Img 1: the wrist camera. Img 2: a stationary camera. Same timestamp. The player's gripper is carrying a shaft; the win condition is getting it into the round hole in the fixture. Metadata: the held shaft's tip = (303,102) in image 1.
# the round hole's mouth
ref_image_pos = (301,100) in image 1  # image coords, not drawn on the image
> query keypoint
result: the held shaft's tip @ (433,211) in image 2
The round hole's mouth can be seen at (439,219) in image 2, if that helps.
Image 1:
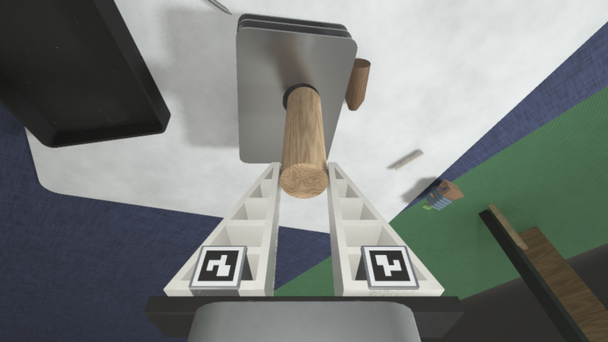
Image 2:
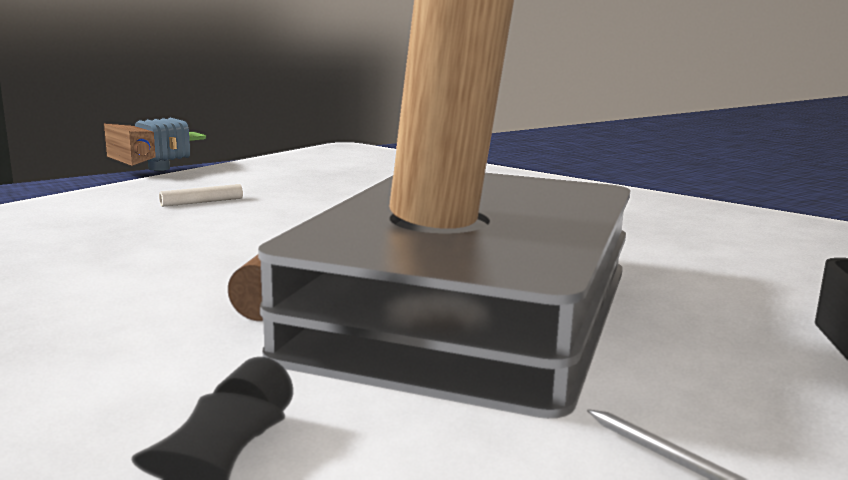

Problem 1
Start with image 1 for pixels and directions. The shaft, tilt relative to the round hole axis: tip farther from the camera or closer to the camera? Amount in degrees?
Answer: Farther, 6°
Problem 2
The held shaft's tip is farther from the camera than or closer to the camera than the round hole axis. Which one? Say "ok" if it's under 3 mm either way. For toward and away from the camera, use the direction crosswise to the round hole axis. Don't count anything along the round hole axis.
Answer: ok
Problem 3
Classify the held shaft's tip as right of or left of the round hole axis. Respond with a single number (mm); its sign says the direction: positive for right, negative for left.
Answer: 2
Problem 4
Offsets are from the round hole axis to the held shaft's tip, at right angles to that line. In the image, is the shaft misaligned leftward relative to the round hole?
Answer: No
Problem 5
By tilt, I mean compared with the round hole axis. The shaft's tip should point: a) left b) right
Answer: a
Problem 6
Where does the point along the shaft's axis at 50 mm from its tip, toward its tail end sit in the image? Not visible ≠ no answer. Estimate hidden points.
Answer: (303,137)
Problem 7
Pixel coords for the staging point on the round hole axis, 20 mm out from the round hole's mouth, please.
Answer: (304,114)
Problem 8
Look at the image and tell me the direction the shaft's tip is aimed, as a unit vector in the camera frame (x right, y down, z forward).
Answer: [0.00, -0.66, 0.75]
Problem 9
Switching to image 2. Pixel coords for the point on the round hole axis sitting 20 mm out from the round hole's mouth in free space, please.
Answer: (441,153)
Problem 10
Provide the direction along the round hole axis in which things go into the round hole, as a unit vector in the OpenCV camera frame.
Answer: [-0.02, 0.96, 0.29]
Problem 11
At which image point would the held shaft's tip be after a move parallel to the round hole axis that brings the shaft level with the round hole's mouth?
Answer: (433,217)
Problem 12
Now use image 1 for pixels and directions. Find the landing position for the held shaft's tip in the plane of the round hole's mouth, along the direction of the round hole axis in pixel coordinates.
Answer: (303,101)
